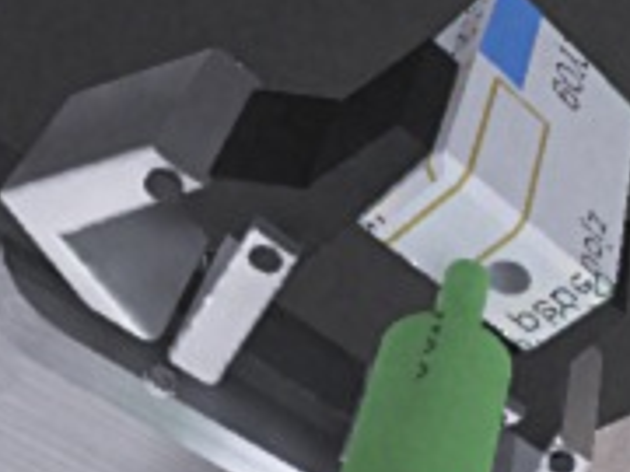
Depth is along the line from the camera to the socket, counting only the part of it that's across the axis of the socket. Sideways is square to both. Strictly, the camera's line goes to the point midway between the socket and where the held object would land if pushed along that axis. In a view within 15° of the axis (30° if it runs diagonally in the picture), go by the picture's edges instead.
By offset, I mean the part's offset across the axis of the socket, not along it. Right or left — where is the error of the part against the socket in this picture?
Left

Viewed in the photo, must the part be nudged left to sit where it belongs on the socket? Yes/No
No
